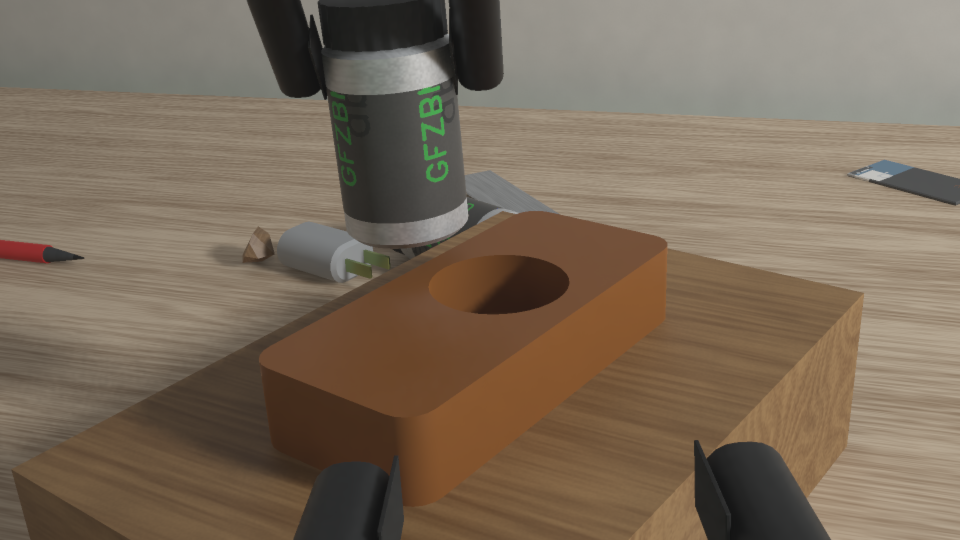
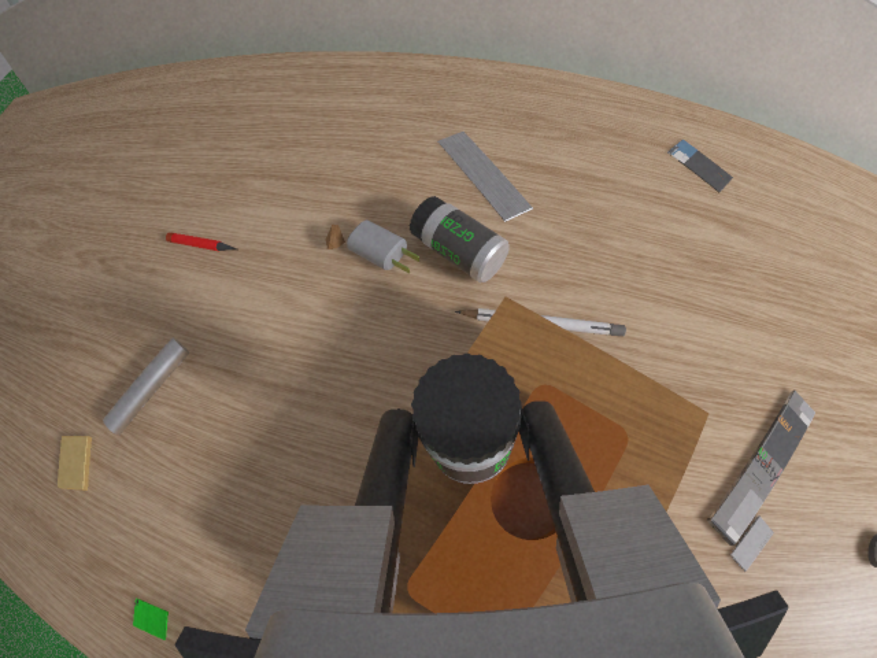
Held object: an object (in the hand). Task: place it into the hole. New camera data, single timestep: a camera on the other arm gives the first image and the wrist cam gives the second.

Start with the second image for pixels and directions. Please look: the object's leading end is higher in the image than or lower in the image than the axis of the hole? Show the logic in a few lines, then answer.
Leading end at (471, 444), hole at (533, 498)
Gap along the axis ≈ 7.2 mm
Pushed straight in, it lands at (471, 447)
Its miss has a component of 53.7 px toward the top of the picture
Scale that way ≈ 2.05 px/mm
Offset = 53.7 / 2.05 = 26.2 mm
=> Higher
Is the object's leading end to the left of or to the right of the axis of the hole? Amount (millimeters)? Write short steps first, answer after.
Leading end at (471, 444), hole at (533, 498)
Gap along the axis ≈ 7.2 mm
Pushed straight in, it lands at (471, 447)
Its miss has a component of 60.6 px to the left
Scale that way ≈ 2.08 px/mm
Offset = 60.6 / 2.08 = 29.1 mm
=> Left, 29.1 mm
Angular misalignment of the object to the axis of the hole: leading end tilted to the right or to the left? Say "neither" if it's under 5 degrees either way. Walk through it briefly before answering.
Leading end at (471, 444)
50 mm back along its center line: (468, 419)
If it were straight, that would be at (472, 419)
The difference has a component of 4.8 px to the left
At about 2.74 px/mm, that's 4.8 / 2.74 = 1.8 mm
Its tail end leans asin(1.8 / 50) = 2° that way, so its leading end points to the right
=> neither
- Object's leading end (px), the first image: (408, 227)
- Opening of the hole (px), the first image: (498, 282)
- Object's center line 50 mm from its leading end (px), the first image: (389, 67)
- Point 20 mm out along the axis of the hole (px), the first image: (496, 217)
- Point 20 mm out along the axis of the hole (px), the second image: (539, 495)
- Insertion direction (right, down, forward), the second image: [0.06, 0.42, 0.91]
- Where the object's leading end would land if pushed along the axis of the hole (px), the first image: (409, 248)
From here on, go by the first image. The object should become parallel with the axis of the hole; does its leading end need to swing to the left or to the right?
Left
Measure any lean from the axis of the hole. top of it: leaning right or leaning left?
left
